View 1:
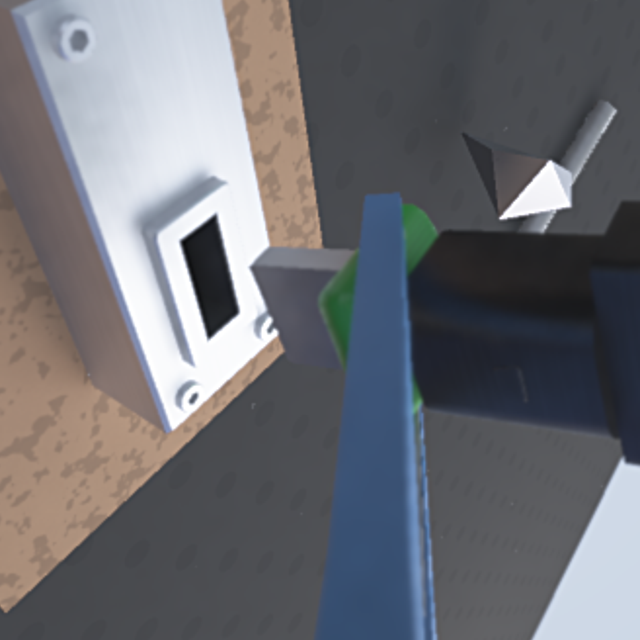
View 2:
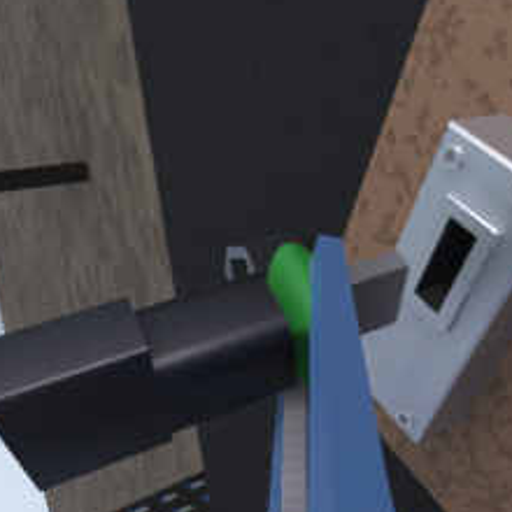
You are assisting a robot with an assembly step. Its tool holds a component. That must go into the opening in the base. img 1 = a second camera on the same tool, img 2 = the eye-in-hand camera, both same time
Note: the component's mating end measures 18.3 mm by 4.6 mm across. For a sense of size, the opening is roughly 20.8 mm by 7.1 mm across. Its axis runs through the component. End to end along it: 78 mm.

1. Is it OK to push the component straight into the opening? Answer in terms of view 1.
No. Tilt the component's rear end 17° down in the image and 7° farther from the camera, pivoting on its tip. Move the component 1.0 mm down in the image and 1.5 mm farther from the camera. Then slide it straight in.

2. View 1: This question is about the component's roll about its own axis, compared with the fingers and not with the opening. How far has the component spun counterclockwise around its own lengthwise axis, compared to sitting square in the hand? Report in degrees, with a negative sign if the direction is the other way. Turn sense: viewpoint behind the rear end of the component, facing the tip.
-3
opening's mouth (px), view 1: (212, 279)
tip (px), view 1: (276, 305)
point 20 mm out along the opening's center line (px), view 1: (309, 330)
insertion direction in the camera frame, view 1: [-0.80, -0.38, 0.46]
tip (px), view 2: (397, 287)
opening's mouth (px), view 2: (443, 267)
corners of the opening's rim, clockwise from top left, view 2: (450, 218), (475, 238), (436, 311), (415, 292)
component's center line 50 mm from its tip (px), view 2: (164, 369)
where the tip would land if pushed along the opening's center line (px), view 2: (440, 273)
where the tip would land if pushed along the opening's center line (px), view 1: (209, 271)

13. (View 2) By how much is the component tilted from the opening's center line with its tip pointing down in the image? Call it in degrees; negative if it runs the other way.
-1
